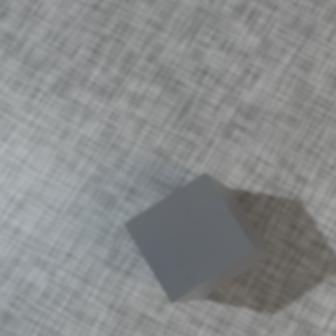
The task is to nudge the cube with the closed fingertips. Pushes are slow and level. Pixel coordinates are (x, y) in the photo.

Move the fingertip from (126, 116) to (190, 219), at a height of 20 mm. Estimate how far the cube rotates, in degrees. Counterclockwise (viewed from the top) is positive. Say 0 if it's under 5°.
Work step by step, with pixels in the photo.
In the photo, it goes mostly down.
The center of mass is at (203, 239).
The push's line passes through the center of mass.
Pushing down, through the center of mass, slides it with almost no turn.
Answer: 0
